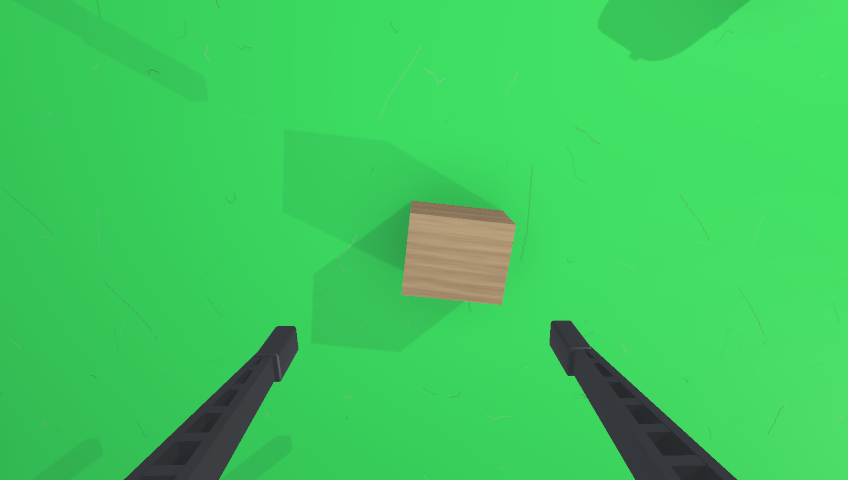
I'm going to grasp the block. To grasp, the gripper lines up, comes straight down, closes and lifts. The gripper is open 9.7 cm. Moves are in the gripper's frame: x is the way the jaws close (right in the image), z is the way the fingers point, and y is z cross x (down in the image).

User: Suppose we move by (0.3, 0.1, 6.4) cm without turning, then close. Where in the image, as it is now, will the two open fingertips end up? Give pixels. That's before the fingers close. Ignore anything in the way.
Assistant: (338, 279) and (518, 276)

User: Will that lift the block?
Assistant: Yes

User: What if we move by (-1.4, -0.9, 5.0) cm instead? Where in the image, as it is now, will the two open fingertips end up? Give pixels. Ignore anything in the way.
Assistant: (298, 271) and (492, 267)

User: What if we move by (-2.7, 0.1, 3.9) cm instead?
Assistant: (266, 301) and (468, 297)
